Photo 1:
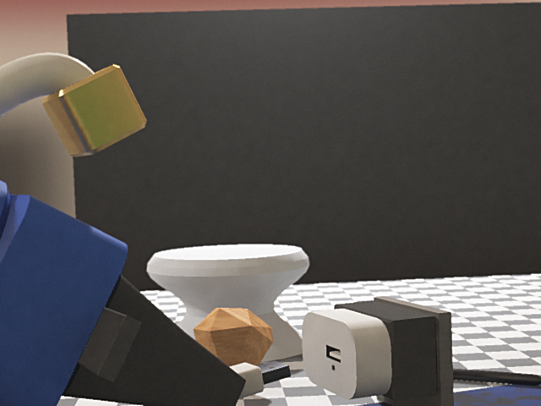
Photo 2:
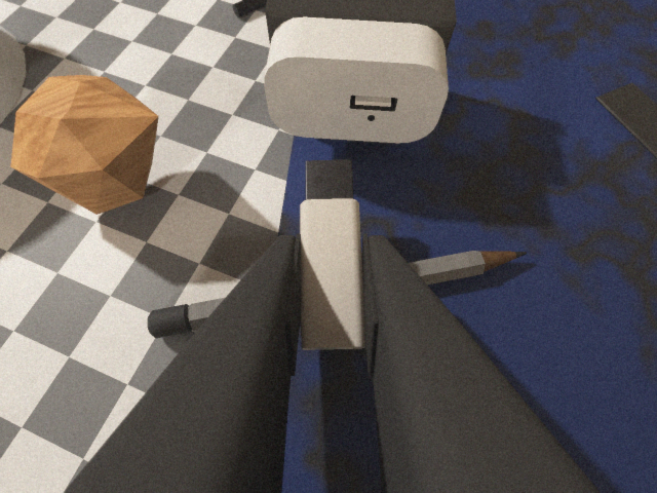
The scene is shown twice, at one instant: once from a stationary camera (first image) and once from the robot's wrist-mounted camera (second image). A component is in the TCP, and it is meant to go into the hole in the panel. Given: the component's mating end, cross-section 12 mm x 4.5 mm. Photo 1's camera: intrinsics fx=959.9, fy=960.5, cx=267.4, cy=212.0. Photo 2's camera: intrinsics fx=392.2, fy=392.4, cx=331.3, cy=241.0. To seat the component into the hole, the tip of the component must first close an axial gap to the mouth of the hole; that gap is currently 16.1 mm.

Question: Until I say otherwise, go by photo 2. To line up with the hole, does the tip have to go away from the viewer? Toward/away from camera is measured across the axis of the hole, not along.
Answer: No

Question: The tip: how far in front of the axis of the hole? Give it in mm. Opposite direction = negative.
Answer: -5.5

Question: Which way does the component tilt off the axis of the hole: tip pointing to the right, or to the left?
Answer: Left

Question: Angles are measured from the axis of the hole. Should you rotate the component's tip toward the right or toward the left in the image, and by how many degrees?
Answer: Toward the right, 5°

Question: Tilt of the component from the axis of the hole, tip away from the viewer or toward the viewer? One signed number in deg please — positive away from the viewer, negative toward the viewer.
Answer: -7

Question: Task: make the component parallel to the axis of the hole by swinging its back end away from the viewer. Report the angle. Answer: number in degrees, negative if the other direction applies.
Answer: -7
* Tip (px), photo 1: (282, 368)
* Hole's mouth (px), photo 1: (333, 353)
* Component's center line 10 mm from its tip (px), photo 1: (259, 375)
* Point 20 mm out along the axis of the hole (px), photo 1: (283, 359)
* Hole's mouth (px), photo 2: (373, 103)
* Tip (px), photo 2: (328, 163)
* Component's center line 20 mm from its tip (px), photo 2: (330, 236)
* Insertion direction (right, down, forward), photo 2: [0.07, -0.90, 0.43]
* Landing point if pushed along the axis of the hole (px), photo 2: (332, 116)
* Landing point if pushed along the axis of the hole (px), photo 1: (321, 363)

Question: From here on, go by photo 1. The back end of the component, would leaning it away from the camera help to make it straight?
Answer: Yes

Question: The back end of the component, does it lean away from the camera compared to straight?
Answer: No
